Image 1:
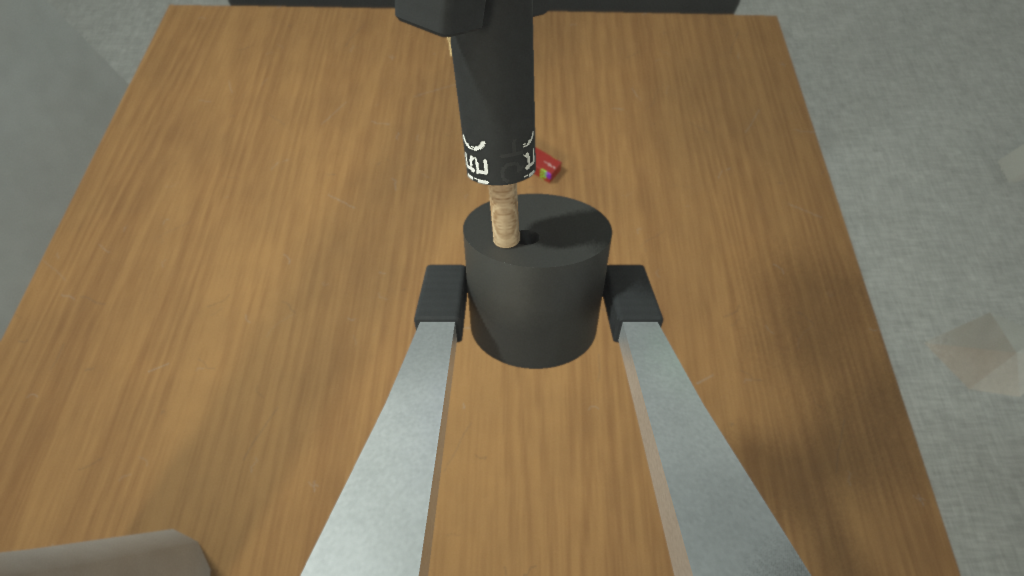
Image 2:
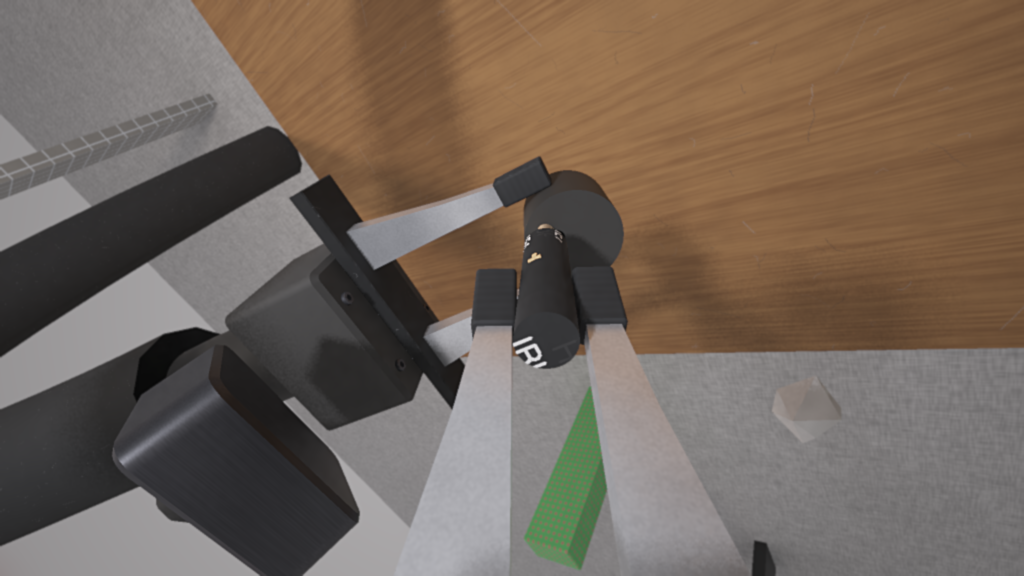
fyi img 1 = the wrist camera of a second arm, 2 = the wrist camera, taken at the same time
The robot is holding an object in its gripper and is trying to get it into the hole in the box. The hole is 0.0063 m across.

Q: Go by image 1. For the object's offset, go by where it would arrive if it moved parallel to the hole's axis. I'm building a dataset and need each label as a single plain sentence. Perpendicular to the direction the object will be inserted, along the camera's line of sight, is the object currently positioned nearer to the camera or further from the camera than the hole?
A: It is positioned nearer to the camera.
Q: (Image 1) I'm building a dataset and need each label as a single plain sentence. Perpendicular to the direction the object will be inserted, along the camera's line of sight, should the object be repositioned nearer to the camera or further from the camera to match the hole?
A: It should be repositioned further from the camera.
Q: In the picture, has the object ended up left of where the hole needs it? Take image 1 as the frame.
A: Yes
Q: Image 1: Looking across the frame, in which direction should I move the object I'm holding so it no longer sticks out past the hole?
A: To the right.
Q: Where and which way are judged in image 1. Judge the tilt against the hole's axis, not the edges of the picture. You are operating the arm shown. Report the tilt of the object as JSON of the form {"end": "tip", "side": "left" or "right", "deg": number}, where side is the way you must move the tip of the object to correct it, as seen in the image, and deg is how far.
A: {"end": "tip", "side": "left", "deg": 3.0}
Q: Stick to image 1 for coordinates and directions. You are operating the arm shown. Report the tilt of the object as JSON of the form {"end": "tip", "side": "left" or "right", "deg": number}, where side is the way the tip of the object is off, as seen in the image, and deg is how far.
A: {"end": "tip", "side": "right", "deg": 3.0}
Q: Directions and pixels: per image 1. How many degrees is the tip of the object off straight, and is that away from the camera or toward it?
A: 2.1°, away from the camera
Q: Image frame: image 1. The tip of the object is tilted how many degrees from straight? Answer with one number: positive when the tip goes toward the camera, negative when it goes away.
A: -2.1°
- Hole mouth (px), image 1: (525, 237)
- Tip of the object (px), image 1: (506, 241)
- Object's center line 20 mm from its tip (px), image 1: (500, 149)
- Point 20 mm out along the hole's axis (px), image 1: (527, 145)
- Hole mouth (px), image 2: (556, 238)
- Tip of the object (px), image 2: (545, 231)
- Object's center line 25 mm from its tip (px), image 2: (545, 259)
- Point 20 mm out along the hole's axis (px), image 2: (561, 262)
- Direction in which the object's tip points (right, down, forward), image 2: [0.07, -0.43, 0.90]
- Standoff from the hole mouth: 0.3 mm
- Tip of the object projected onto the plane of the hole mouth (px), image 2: (545, 231)
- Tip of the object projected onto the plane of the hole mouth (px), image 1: (506, 242)
